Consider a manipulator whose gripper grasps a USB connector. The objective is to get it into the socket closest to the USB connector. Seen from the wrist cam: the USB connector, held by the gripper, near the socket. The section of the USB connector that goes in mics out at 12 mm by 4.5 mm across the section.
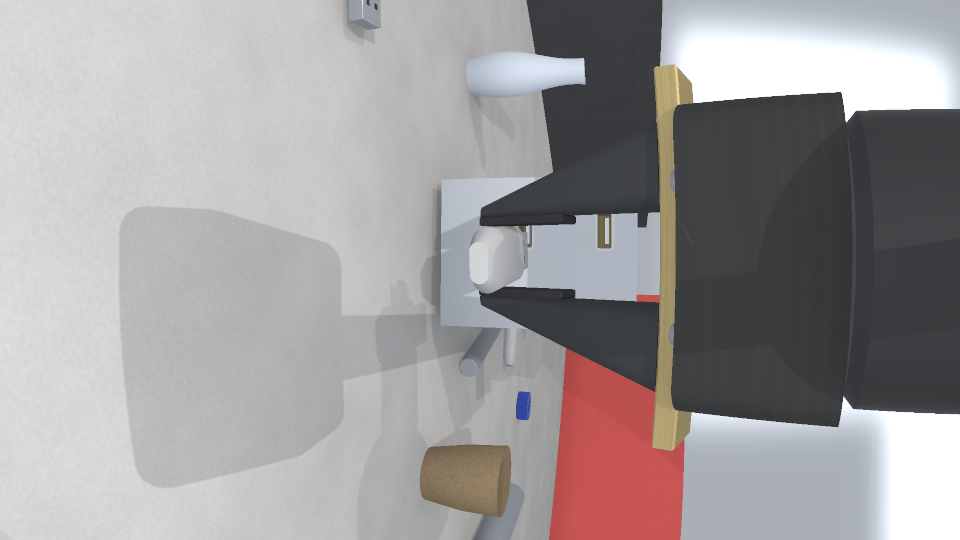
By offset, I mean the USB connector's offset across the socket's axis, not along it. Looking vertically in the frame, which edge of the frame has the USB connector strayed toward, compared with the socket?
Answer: The bottom edge

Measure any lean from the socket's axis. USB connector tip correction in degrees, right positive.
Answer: -6

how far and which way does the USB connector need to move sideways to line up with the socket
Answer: 2 mm left

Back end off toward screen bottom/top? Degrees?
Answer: Toward screen bottom, 5°
